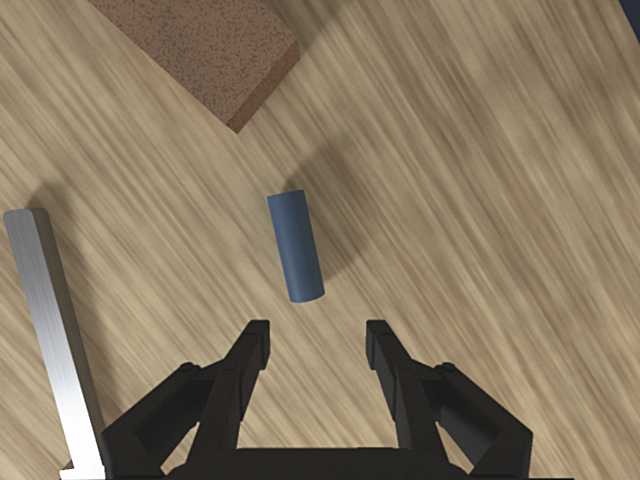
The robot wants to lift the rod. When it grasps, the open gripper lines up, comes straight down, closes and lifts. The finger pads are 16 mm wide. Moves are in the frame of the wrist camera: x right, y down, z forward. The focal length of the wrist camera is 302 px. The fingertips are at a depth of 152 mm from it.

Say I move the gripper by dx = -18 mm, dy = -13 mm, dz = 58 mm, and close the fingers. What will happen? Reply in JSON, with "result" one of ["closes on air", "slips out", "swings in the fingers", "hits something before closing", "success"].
{"result": "success"}
